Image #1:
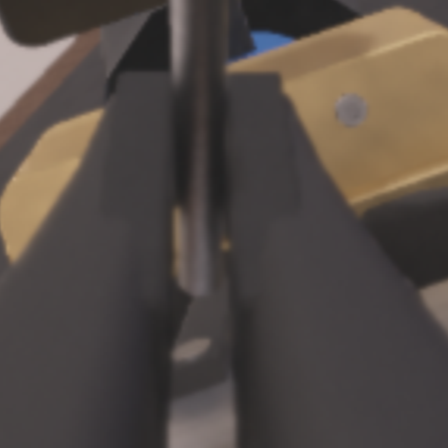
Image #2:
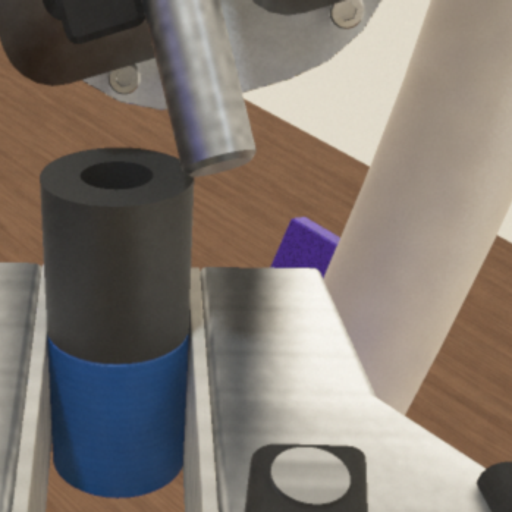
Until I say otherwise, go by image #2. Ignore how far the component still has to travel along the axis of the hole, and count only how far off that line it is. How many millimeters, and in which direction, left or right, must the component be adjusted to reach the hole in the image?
6.7 mm, left

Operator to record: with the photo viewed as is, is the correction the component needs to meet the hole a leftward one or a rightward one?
Leftward

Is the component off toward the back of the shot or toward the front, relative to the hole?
Toward the front

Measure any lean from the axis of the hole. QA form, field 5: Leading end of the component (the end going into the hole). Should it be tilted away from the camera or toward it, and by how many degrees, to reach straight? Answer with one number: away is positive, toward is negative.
31.8°

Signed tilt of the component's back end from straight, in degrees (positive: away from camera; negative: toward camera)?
+31.8°

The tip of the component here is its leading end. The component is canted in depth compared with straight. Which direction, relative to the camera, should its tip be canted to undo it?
Away from the camera

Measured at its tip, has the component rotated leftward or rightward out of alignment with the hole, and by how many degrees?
Rightward, 14.6°
